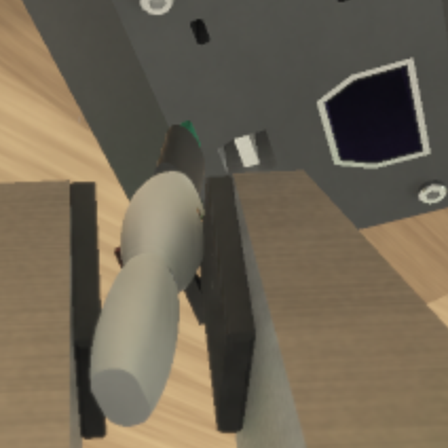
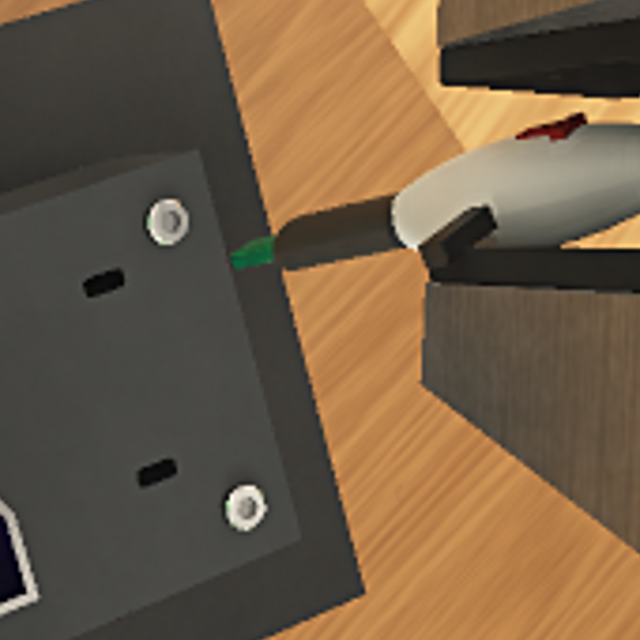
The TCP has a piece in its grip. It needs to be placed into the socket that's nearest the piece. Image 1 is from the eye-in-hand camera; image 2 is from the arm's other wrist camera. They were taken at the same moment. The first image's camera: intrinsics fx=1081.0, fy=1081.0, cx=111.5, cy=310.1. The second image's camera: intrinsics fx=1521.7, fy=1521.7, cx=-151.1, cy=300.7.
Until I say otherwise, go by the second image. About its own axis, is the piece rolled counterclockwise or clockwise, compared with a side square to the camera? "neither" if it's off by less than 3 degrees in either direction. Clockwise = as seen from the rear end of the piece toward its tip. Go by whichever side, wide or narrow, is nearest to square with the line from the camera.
counterclockwise
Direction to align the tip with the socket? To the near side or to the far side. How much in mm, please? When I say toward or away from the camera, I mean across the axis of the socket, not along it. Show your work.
The second image: tip at (244, 254), socket at (104, 283)
The first image: tip at (190, 134), socket at (200, 32)
Let g be the gap along the axis, d the offset away from the second image's camera, and s the offset downward in the second image
s ≈ -2.8 mm
In the second image it looks 10.8 mm out along the axis: 0.46 g + 0.89 d + 0.02 s = 10.8
In the first image it looks 11.5 mm out along the axis: 0.64 g - 0.76 d + 0.12 s = 11.5
Solving: g = 20.4 mm, d = 1.6 mm
Final answer: near side, 1.6 mm
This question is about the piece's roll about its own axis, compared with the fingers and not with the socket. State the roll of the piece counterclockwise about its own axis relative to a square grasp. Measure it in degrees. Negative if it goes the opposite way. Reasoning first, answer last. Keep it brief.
Across its tip, its midline runs from (241, 246) to (247, 262)
Square in the fingers, that would run from (243, 246) to (245, 263)
So it's rolled about 22° counterclockwise
Final answer: 22
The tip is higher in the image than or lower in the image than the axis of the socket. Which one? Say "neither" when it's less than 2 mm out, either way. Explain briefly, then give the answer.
Tip at (244, 254), socket at (104, 283)
Gap along the axis ≈ 20.4 mm
Pushed straight in, it lands at (122, 252)
Its miss has a component of 30.8 px toward the top of the picture
Scale that way ≈ 10.85 px/mm
Offset = 30.8 / 10.85 = 2.8 mm
Final answer: higher
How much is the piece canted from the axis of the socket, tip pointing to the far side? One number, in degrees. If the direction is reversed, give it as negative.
-20
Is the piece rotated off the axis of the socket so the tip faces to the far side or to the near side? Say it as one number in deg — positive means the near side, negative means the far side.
20
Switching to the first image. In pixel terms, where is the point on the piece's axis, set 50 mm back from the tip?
(121, 395)
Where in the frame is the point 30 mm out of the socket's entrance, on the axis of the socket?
(221, 204)
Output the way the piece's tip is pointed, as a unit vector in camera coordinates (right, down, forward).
[0.17, -0.55, 0.82]
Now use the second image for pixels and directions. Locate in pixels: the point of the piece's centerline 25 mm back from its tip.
(547, 187)
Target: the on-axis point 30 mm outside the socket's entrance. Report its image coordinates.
(294, 293)
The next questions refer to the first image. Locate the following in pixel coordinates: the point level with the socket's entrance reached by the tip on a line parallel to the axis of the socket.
(179, 22)
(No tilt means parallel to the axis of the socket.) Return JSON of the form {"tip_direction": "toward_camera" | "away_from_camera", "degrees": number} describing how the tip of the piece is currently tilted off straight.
{"tip_direction": "away_from_camera", "degrees": 21}
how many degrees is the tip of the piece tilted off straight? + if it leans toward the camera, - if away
-21°
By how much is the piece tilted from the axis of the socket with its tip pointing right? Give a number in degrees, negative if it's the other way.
9
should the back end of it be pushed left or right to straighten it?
right
